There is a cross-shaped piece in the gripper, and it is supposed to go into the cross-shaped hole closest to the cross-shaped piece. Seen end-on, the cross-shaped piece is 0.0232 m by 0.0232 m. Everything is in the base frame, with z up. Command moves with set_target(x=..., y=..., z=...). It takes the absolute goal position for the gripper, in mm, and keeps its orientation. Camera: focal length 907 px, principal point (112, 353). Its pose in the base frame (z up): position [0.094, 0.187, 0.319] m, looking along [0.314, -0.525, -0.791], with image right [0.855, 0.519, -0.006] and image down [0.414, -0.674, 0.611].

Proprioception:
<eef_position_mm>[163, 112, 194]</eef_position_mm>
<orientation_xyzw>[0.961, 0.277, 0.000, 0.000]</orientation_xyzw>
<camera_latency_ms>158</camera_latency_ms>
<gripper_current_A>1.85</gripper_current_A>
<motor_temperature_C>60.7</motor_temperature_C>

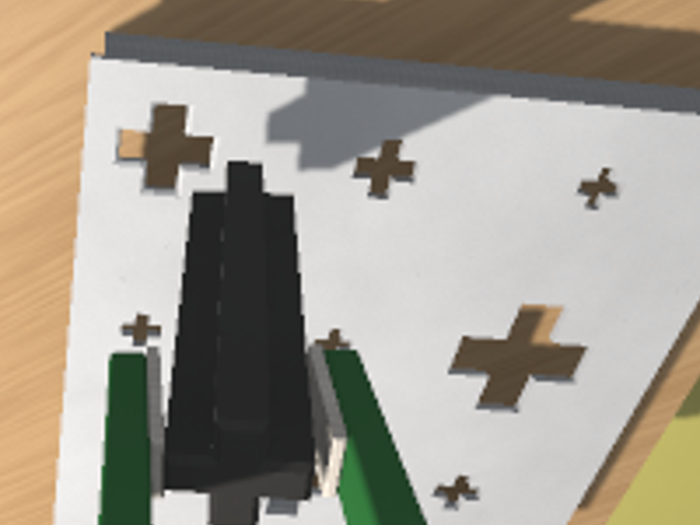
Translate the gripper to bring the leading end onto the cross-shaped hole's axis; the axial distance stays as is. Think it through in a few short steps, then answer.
Now at [163, 112, 194]
Move by [-16, -6, 0]
x: 163 - 16 = 147
y: 112 - 6 = 106
z: 194 + 0 = 194
Answer: set_target(x=147, y=106, z=194)
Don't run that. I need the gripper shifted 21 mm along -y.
set_target(x=163, y=91, z=194)
